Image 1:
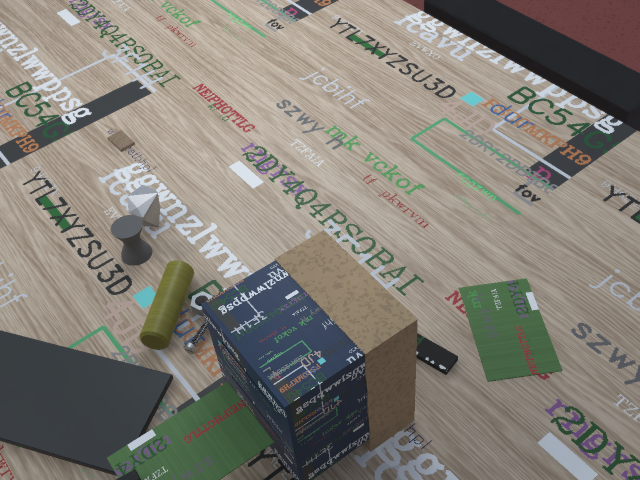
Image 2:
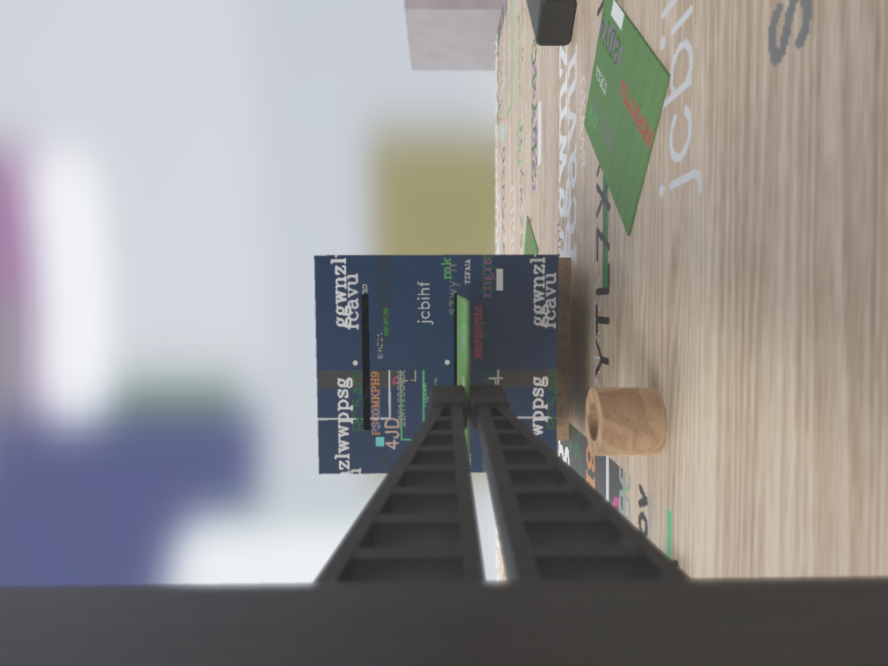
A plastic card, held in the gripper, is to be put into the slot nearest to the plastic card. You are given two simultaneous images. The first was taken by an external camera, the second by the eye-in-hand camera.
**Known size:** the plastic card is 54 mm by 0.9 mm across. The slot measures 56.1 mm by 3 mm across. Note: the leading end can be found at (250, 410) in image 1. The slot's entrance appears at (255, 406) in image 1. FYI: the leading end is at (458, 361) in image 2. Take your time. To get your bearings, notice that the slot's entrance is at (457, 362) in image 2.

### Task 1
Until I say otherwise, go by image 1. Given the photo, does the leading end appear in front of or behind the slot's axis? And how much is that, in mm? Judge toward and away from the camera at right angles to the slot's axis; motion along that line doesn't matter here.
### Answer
0.4 mm in front
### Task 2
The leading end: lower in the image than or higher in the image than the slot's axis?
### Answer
lower
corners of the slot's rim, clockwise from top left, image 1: (231, 375), (280, 437), (280, 439), (232, 377)
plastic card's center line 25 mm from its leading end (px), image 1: (216, 433)
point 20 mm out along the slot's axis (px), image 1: (228, 424)
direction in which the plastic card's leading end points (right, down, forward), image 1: [0.81, -0.47, 0.35]
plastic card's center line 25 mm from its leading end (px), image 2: (460, 370)
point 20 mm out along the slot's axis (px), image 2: (459, 369)
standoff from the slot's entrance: 4.0 mm
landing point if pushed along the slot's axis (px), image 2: (457, 360)
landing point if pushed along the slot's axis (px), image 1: (255, 407)
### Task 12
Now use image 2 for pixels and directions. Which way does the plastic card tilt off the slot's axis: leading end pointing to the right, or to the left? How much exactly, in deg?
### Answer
0°
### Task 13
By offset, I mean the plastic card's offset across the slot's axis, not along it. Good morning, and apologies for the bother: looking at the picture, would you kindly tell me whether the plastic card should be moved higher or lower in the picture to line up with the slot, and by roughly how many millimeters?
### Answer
Lower, by 0.8 mm
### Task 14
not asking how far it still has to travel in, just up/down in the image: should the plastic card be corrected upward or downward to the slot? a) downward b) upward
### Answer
a
